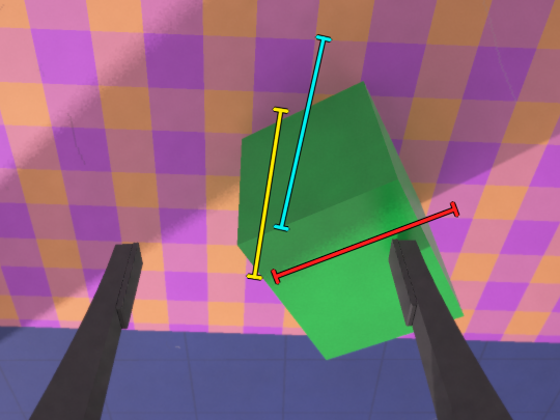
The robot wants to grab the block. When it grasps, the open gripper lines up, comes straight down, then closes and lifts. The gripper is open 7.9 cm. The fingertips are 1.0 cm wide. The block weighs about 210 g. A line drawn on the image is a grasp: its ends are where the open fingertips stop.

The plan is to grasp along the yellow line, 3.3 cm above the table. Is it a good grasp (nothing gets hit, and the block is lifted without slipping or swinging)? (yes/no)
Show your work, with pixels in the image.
Open fingertips: (254, 276) and (280, 110)
Way in: clear.
The fingers overlap it by 3.1 cm from their tips.
They meet a corner or a slope.
That's too steep for friction to hold.
Answer: no
